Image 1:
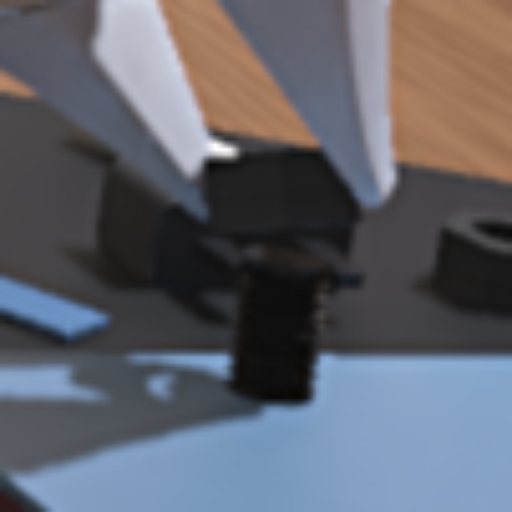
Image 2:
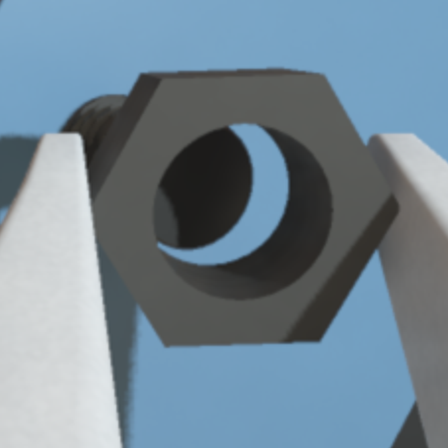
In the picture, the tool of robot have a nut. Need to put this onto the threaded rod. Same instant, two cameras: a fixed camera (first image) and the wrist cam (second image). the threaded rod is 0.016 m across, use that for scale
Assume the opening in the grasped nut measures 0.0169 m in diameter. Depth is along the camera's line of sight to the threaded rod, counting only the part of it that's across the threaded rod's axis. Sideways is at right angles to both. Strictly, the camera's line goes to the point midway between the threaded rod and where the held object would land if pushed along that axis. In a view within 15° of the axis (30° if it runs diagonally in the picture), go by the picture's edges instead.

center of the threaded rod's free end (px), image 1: (285, 257)
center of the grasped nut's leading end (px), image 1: (286, 230)
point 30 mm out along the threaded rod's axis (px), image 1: (305, 86)
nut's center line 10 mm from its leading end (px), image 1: (279, 172)
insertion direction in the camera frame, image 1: [-0.11, 0.99, 0.06]
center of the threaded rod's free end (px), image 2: (196, 186)
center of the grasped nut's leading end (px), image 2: (210, 188)
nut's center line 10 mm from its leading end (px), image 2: (233, 206)
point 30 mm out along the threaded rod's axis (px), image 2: (377, 262)
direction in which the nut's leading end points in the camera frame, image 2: [0.00, -0.14, 0.99]
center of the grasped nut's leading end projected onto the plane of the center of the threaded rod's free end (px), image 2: (189, 180)
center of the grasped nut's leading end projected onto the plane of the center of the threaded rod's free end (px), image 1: (283, 255)

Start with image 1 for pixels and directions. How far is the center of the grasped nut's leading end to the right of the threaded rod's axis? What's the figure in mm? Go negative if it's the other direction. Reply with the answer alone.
-0.4

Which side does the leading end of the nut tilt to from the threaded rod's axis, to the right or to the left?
right

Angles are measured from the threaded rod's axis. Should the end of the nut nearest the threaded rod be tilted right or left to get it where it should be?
left

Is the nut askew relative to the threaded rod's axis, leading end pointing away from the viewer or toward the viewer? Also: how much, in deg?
12° toward

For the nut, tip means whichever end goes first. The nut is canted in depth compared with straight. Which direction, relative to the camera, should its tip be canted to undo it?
Away from the camera

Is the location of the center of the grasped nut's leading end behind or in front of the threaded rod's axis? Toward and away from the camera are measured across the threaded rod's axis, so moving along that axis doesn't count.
behind

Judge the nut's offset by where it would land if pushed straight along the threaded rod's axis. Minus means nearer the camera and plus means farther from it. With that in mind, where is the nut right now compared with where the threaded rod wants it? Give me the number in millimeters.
+1.1 mm
